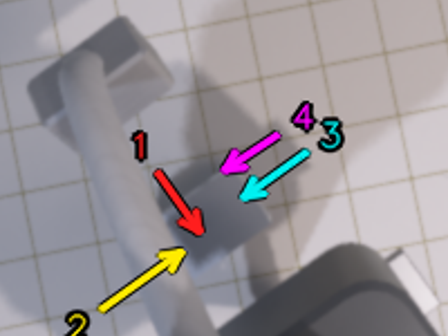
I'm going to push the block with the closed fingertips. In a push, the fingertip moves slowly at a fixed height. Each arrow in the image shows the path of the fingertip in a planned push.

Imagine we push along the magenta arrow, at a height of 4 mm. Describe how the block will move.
It slides, and turns counterclockwise by about 20° (seen from above).

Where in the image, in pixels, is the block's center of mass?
(211, 221)

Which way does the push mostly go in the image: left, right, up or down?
left

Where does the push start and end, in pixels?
From (276, 135) to (225, 169)
